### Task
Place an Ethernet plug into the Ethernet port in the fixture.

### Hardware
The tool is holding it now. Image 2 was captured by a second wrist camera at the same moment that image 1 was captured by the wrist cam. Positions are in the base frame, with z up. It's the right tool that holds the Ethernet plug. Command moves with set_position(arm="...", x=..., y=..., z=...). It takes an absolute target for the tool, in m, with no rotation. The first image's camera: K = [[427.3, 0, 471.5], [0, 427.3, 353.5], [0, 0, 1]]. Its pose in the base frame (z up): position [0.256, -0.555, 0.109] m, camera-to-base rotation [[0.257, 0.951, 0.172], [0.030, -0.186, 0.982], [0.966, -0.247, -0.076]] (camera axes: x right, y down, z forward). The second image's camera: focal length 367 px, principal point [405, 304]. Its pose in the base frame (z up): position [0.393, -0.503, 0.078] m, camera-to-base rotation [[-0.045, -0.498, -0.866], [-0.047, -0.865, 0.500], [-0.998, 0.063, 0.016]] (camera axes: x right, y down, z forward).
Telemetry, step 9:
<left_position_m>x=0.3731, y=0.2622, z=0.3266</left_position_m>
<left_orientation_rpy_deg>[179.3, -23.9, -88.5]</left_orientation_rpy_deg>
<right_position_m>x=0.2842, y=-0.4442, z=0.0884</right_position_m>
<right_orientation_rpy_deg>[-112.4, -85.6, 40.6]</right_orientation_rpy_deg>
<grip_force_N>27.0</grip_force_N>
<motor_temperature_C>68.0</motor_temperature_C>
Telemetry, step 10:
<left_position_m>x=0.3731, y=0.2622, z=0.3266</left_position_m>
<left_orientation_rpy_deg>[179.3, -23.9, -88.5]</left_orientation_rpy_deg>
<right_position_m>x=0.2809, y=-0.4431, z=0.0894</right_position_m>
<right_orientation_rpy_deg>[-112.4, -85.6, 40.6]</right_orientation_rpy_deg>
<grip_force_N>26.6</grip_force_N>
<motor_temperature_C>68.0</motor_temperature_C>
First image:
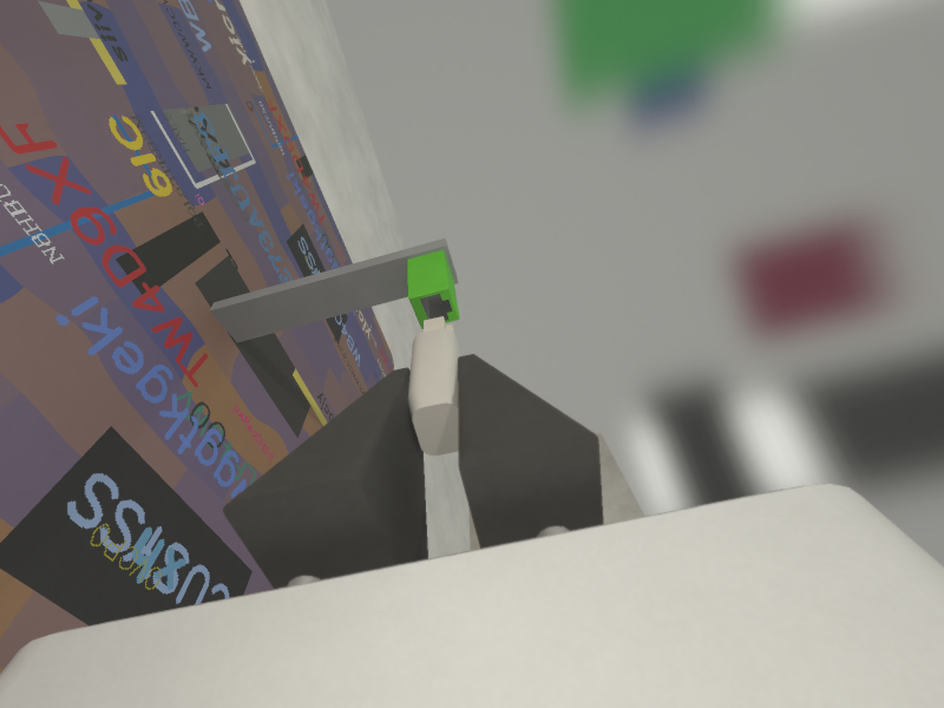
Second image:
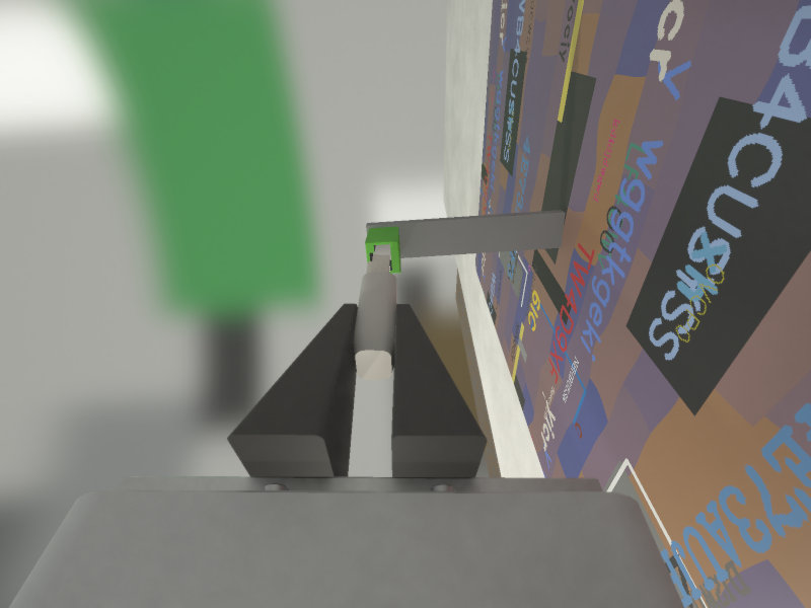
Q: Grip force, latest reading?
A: 26.6 N

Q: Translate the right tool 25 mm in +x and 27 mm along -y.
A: set_position(arm="right", x=0.3059, y=-0.4701, z=0.0894)
